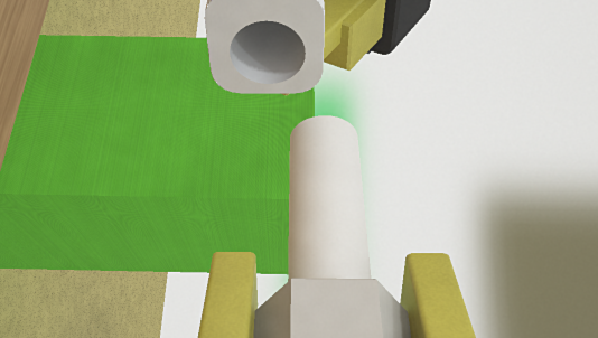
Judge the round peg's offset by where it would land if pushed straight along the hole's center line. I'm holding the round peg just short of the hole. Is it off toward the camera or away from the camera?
It's off away from the camera.

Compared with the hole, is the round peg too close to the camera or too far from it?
Too far

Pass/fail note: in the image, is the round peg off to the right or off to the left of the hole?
Off to the right

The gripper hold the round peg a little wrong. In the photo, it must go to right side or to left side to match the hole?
Left side

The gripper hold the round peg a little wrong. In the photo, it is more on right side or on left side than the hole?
Right side

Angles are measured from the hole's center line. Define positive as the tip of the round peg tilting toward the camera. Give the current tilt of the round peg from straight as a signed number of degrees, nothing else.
5
